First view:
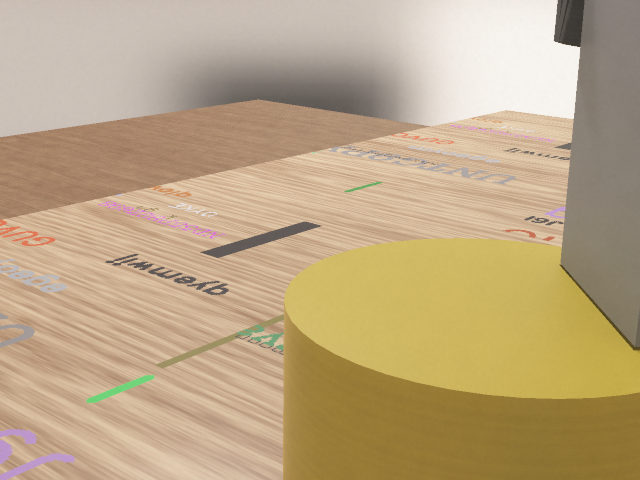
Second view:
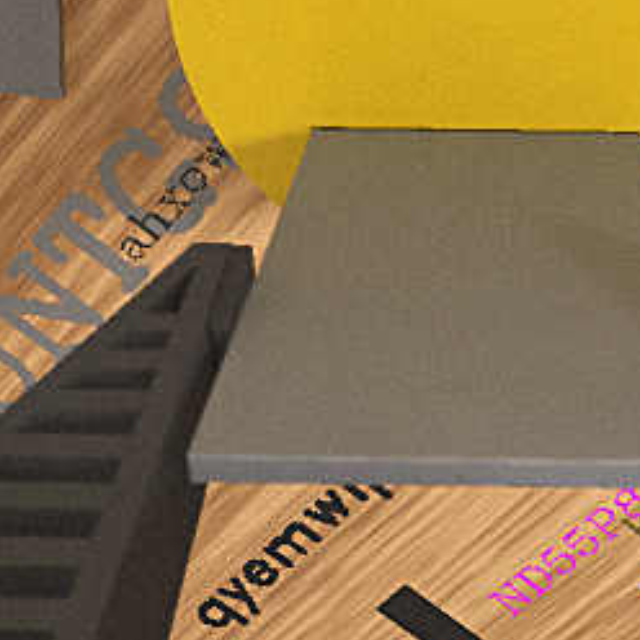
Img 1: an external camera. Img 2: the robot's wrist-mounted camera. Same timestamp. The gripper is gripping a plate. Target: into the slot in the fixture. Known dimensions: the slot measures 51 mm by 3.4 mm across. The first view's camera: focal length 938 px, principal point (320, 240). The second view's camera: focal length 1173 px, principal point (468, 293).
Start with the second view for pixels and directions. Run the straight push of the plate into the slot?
Yes. It's lined up and straight, so slide it straight in.
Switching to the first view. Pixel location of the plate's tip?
(599, 300)
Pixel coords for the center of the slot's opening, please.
(599, 302)
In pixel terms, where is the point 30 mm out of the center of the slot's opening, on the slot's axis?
(614, 165)
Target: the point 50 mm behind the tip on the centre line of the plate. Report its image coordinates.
(624, 66)
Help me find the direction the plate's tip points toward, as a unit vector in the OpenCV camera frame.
[-0.01, 0.96, 0.29]
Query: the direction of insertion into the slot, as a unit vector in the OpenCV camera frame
[-0.02, 0.96, 0.29]
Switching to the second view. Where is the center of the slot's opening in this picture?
(475, 139)
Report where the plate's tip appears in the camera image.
(475, 140)
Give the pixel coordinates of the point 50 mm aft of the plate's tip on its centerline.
(475, 284)
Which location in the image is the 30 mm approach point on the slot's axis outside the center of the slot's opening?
(474, 216)
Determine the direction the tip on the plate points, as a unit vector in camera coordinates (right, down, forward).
[0.01, -0.45, 0.89]
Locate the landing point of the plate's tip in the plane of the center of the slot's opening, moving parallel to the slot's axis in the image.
(475, 139)
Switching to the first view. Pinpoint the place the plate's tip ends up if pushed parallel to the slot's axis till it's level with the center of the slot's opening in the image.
(599, 302)
